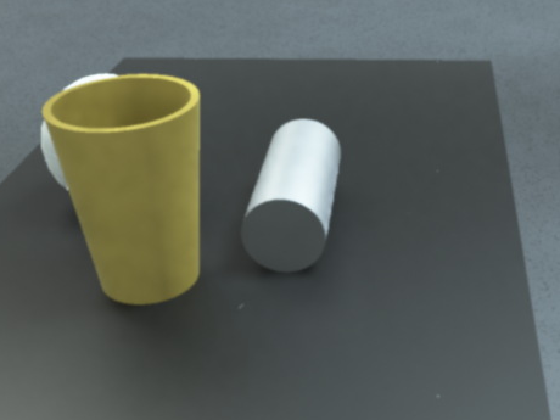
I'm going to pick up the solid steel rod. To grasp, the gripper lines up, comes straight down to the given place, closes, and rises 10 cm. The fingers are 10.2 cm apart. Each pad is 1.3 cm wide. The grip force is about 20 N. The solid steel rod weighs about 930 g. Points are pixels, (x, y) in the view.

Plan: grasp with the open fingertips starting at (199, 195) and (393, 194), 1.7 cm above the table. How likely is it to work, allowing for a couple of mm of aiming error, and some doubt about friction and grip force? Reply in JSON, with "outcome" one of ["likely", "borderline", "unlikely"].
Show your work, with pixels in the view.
Way in: clear.
The fingers overlap it by 2.3 cm from their tips.
Width at the pads: 4.0 cm
Once gripped, the pads press on it head-on.
Weight: about 930 g
Center of mass: (295, 190), 0.0 cm horizontally from the middle of where it's gripped
The pads can hold that.
Answer: {"outcome": "likely"}
